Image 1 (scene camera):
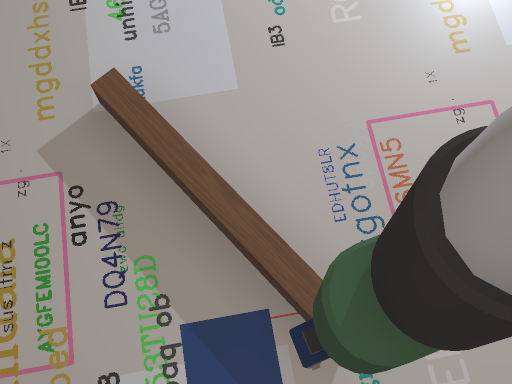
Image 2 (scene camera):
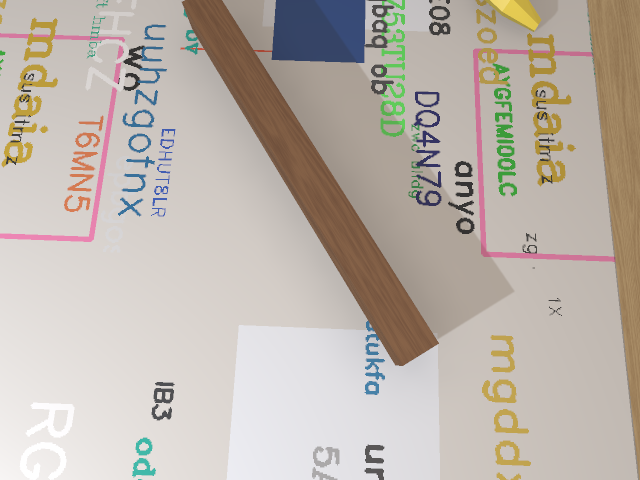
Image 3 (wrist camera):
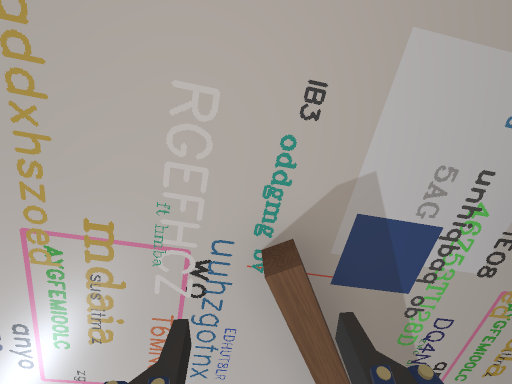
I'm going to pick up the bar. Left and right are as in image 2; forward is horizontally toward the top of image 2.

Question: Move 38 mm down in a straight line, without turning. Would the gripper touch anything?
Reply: No
